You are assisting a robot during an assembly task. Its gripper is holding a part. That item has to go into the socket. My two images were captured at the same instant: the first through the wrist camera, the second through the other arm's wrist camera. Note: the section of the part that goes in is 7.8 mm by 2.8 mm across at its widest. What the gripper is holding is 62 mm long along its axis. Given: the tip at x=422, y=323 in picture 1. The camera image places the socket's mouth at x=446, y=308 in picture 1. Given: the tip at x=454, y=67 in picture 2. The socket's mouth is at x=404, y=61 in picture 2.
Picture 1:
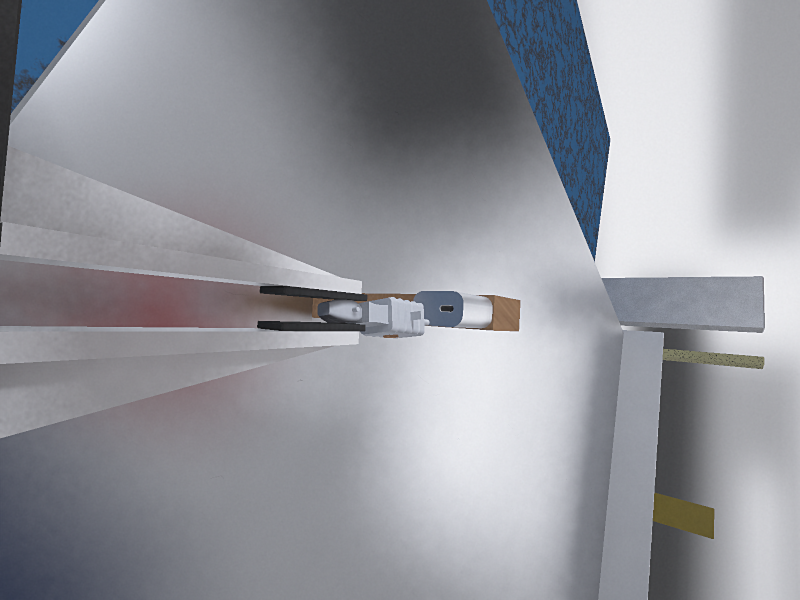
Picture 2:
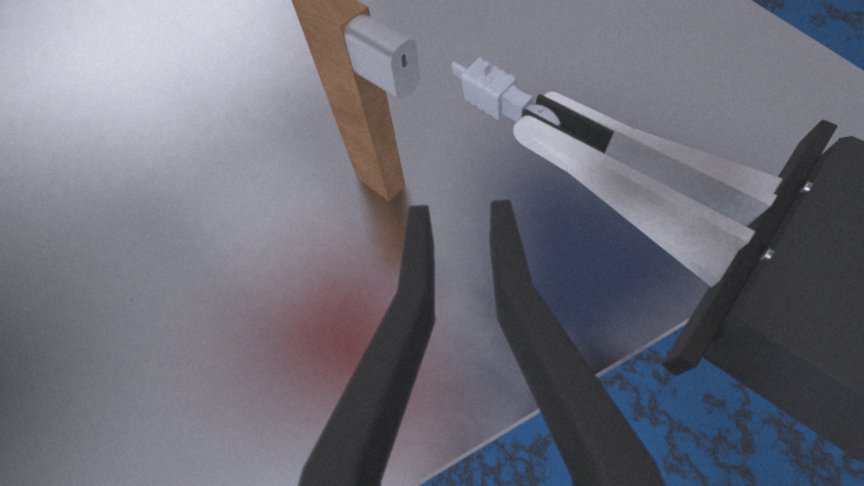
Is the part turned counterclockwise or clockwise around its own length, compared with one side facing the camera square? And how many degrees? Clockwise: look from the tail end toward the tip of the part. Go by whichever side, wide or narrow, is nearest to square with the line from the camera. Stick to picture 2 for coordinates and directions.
32° clockwise
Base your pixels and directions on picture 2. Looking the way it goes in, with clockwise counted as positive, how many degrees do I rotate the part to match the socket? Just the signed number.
+9
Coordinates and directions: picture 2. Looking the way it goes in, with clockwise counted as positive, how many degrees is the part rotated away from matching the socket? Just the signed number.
-9
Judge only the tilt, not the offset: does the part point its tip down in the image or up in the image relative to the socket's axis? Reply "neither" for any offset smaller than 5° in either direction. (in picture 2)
neither
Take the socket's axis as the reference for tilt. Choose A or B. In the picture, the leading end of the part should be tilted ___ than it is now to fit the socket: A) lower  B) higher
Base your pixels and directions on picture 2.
A
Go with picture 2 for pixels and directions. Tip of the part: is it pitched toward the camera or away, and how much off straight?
Away, 2°
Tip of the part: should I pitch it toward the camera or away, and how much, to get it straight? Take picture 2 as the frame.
Toward, 2°
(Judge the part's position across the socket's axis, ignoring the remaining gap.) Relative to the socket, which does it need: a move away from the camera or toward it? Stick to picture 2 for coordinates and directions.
toward
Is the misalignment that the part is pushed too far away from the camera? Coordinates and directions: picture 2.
Yes
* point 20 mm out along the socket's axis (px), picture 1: x=425, y=306
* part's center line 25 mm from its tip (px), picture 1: x=389, y=318
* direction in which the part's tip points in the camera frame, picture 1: [0.60, 0.13, 0.79]
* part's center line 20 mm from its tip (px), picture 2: x=484, y=86
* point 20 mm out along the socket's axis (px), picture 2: x=433, y=77
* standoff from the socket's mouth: 27 mm
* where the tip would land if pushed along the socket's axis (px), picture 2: x=414, y=46
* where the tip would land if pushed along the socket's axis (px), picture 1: x=451, y=324
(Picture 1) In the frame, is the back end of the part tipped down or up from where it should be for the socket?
up
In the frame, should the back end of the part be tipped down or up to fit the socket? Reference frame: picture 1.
down
